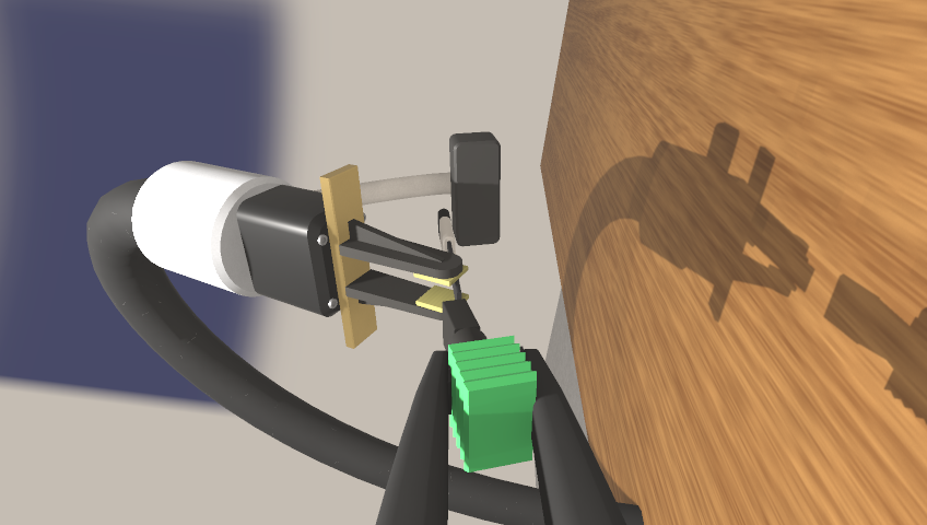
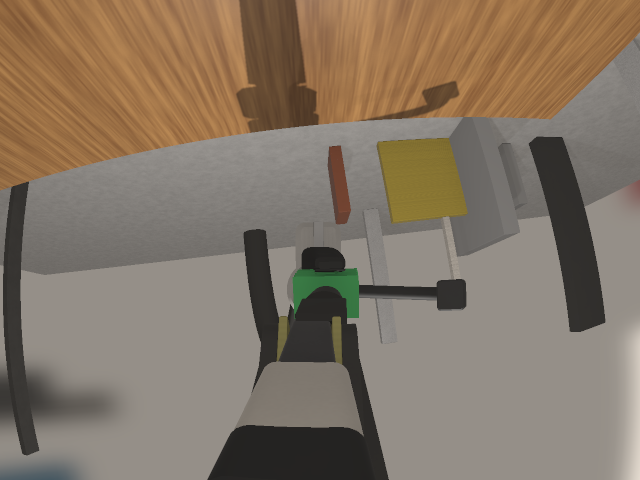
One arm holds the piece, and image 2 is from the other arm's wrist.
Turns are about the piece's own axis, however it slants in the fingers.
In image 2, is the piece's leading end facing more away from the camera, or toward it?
Toward
